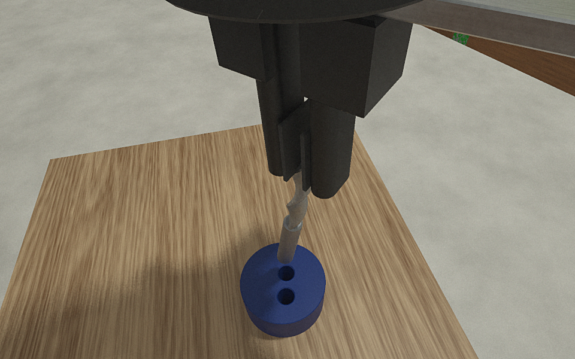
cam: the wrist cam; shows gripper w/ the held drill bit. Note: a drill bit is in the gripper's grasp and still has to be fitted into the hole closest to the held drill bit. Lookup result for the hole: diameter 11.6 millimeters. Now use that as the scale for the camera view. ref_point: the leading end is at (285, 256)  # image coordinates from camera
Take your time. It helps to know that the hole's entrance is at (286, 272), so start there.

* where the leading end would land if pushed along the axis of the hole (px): (286, 272)
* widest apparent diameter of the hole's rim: 16 px
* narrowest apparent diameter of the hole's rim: 15 px
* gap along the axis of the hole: 24.5 mm
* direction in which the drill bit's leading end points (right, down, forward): [-0.10, 0.57, 0.82]
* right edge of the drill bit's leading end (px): (291, 256)
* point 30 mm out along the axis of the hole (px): (284, 252)
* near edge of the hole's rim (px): (286, 280)
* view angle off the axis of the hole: 25°
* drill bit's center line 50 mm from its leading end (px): (293, 222)

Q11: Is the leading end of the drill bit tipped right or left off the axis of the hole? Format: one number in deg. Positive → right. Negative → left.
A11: -7

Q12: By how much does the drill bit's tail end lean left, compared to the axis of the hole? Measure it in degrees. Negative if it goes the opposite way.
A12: -7
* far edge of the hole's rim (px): (285, 265)

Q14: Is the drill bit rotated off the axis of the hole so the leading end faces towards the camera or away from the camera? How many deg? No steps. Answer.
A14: away, 7°

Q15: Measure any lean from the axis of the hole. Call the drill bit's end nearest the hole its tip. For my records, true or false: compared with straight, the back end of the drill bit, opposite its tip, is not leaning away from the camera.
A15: True
